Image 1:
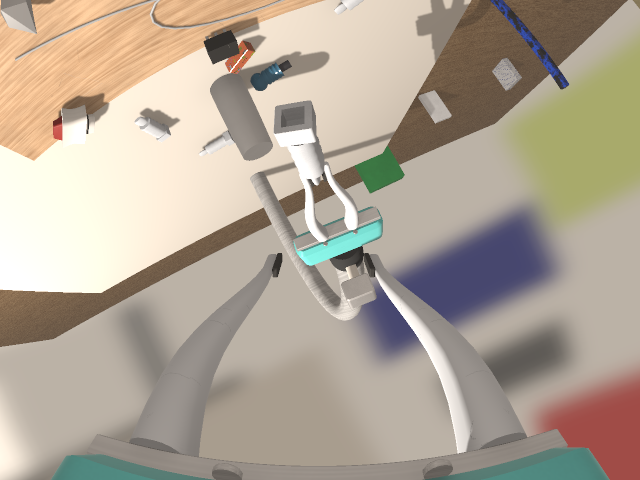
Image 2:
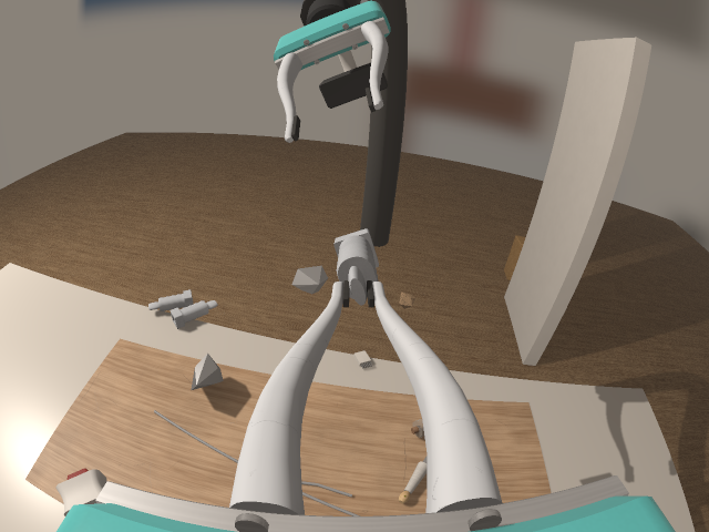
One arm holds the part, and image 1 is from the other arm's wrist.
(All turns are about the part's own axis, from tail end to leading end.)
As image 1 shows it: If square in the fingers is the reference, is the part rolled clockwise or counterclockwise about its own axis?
clockwise
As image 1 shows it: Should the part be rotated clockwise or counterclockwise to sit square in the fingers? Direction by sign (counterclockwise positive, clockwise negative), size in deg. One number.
17.7
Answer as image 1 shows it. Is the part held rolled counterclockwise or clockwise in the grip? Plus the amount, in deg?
clockwise, 17.7°
